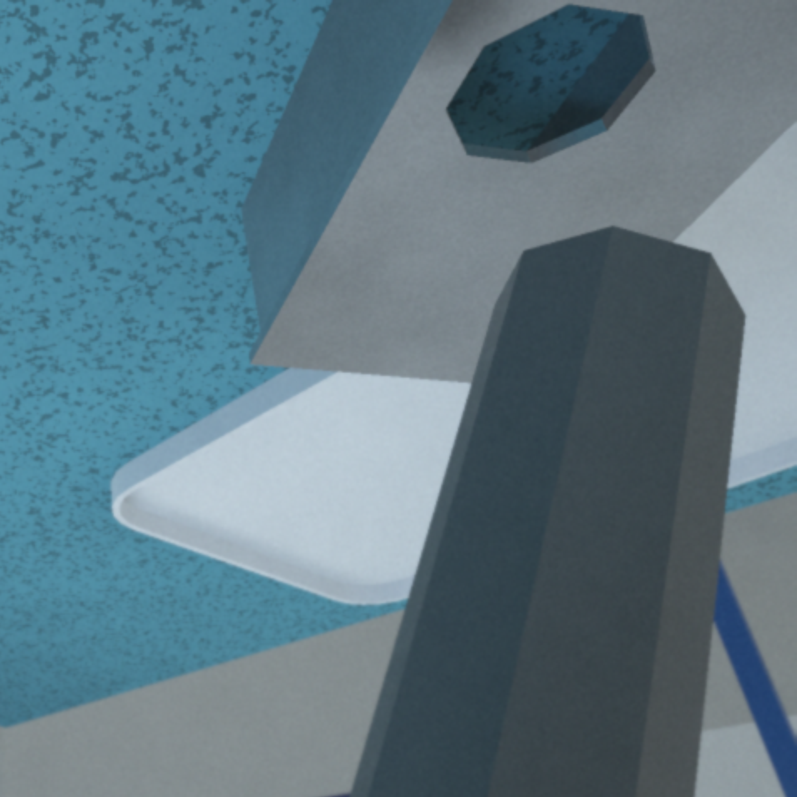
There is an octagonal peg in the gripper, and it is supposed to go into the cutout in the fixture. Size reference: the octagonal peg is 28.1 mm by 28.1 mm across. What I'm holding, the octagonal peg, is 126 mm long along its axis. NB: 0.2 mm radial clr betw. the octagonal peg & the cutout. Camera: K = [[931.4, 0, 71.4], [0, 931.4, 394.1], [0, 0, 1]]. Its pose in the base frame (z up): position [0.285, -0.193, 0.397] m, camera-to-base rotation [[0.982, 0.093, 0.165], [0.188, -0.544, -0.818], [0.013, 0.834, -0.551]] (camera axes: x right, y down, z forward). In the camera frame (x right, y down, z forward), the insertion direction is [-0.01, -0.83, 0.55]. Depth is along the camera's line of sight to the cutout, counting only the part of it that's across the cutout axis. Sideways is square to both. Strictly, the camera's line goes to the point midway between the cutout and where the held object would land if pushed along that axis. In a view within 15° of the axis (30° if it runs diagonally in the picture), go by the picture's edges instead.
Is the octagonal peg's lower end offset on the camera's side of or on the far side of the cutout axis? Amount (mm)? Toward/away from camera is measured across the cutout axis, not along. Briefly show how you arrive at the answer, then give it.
Tip at [612, 309], cutout at [548, 90]
Gap along the axis ≈ 38.3 mm
Pushed straight in, it lands at [533, 124]
Its miss has a component of 24.0 px away from the camera
Scale that way ≈ 4.34 px/mm
Offset = 24.0 / 4.34 = 5.5 mm
=> 5.5 mm to the far side
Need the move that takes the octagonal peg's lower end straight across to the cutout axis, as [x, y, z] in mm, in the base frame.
[-1.6, 6.5, 0.0]
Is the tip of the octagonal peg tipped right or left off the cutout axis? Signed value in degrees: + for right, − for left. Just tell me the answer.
21
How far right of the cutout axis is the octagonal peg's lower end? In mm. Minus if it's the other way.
-3.8
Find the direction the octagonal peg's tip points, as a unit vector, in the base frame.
[0.44, 0.09, -0.90]
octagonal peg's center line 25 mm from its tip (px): [583, 449]
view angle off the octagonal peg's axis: 46 degrees
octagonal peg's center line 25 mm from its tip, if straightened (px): [678, 466]
